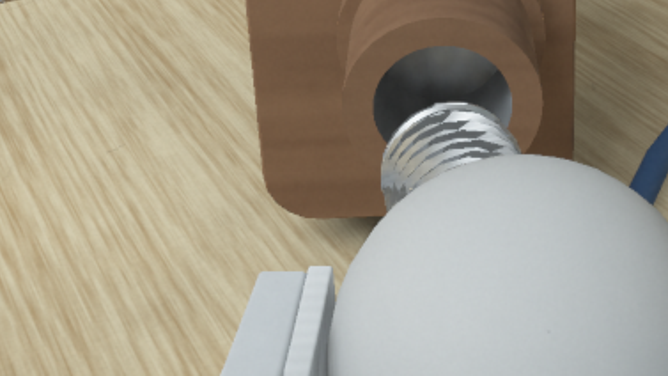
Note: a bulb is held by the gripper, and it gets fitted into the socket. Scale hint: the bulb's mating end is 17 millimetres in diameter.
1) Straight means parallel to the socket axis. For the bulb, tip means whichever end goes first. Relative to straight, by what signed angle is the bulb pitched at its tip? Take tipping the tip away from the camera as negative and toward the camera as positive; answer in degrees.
-8°

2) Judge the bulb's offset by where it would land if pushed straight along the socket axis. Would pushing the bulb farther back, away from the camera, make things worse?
No

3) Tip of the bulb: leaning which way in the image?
Left

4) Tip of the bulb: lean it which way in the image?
Right
